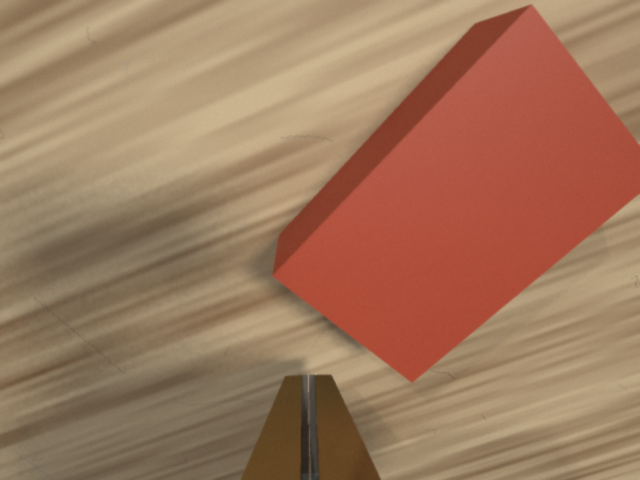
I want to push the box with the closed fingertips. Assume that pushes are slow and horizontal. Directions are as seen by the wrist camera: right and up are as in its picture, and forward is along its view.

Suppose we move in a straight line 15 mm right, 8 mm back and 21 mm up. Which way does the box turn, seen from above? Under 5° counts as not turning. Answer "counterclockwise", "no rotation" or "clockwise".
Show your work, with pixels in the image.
The push goes from (308, 380) to (379, 294).
In the image, it goes mostly up.
The center of mass is at (442, 209). Projected to the push's height, it's at (446, 213).
The push's line passes through the center of mass.
Pushing up, through the center of mass, slides it with almost no turn.
Answer: no rotation

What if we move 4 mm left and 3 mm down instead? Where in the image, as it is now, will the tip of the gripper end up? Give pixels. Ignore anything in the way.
(293, 394)

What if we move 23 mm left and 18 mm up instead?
(211, 304)
